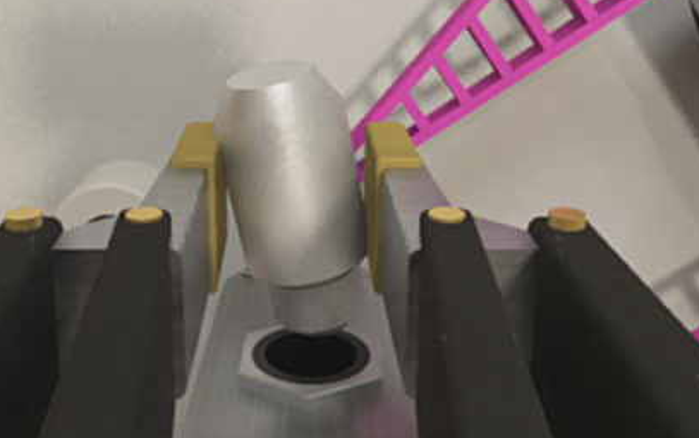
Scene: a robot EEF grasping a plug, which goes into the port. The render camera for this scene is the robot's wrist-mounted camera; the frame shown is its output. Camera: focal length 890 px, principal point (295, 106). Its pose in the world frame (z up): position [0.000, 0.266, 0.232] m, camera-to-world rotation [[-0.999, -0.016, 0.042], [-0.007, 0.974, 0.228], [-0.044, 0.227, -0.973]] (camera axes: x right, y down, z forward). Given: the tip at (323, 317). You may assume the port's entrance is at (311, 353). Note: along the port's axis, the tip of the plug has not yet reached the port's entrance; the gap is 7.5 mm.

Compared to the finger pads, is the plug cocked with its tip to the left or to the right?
Right

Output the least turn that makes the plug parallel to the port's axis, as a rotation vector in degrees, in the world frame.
[6, 0, -11]

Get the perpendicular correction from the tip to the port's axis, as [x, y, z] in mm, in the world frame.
[2.3, 0.0, 0.1]

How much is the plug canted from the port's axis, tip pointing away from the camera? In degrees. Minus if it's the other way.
5.5

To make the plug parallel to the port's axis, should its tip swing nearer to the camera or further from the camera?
Nearer

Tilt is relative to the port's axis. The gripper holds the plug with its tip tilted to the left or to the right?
The tip is tilted to the right.

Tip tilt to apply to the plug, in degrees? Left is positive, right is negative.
+11.4°

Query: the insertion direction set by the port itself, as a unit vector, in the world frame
[-0.01, 1.00, 0.00]

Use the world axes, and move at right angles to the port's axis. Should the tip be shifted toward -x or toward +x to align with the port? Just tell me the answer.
+x

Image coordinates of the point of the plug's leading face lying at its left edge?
(291, 322)

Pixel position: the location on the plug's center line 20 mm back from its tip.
(302, 223)

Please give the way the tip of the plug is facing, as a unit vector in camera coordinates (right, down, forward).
[0.20, 0.93, 0.31]

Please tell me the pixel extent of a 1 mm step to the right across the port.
5.2

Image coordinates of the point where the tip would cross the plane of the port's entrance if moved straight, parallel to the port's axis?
(323, 353)

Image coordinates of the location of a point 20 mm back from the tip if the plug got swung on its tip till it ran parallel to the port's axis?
(324, 217)
